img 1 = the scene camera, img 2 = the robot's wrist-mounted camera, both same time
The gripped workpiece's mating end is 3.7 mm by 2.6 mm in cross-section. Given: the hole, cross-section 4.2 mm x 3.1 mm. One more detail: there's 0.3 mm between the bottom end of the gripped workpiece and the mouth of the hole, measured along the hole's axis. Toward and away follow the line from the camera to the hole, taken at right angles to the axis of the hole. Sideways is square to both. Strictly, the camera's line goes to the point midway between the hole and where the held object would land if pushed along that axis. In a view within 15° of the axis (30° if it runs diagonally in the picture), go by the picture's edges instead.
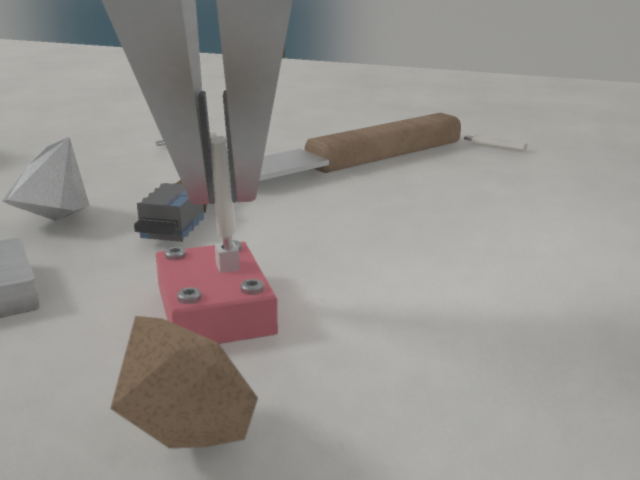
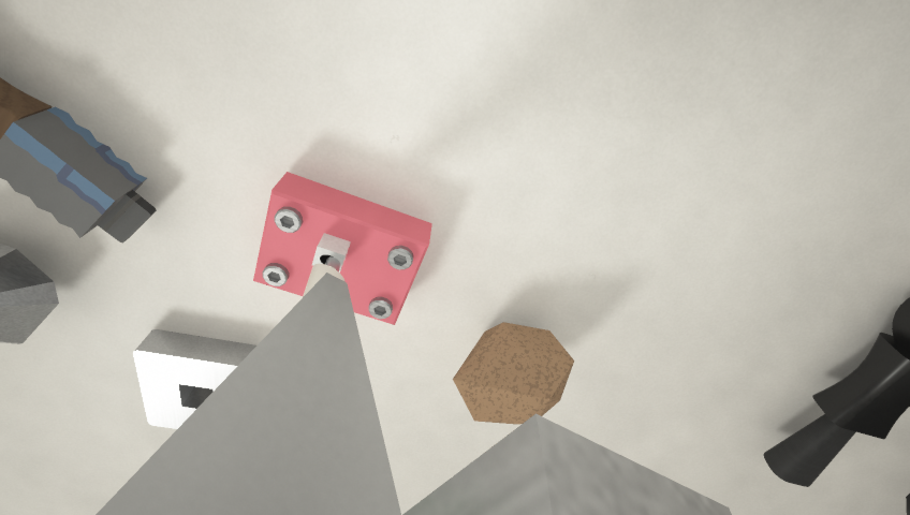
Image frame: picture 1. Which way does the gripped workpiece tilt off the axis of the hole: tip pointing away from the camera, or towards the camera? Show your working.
If it were straight, the gripped workpiece would be seen about 66° from end-on
It's seen about 63° from end-on
Its tail end leans 66 - 63 = 3° towards the camera, so its tip points away from the camera
=> away

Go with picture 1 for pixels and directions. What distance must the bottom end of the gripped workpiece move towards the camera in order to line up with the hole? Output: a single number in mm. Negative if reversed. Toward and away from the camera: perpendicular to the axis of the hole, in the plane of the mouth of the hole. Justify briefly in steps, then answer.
Picture 1: tip at (228, 247), hole at (226, 246)
Picture 2: tip at (333, 262), hole at (328, 260)
Let g be the gap along the axis, d the offset away from picture 1's camera, and s the offset to the right in picture 1
s ≈ 0.5 mm
In picture 1 it looks -0.3 mm out along the axis: 0.91 g + 0.4 d = -0.3
In picture 2 it looks 1.3 mm across the axis (right is positive): -1.0 d + 0.07 s = 1.3
Solving: g = 0.2 mm, d = -1.3 mm
=> -1.3

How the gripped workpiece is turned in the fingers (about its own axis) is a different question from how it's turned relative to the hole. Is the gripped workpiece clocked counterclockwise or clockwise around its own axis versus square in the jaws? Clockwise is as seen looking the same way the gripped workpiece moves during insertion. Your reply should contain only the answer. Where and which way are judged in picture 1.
clockwise

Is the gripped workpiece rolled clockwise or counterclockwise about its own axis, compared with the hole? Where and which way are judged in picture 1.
clockwise

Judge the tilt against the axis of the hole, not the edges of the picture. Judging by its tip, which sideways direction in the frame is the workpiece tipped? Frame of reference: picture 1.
Right
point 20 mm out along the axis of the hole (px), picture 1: (223, 180)
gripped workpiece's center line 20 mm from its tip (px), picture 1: (222, 182)
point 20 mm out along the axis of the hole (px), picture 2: (303, 313)
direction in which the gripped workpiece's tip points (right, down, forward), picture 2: [0.00, -0.58, 0.81]
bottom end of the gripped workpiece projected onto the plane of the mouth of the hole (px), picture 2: (334, 261)
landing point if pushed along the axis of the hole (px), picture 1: (228, 248)
